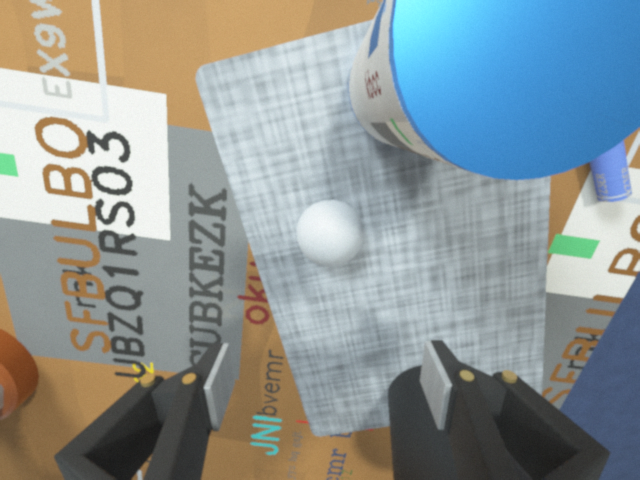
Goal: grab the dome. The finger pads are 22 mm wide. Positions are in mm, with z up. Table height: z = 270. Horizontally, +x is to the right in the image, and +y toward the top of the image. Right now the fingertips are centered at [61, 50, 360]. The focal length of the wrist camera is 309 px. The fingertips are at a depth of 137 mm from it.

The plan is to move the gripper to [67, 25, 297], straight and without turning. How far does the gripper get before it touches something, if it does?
All the way
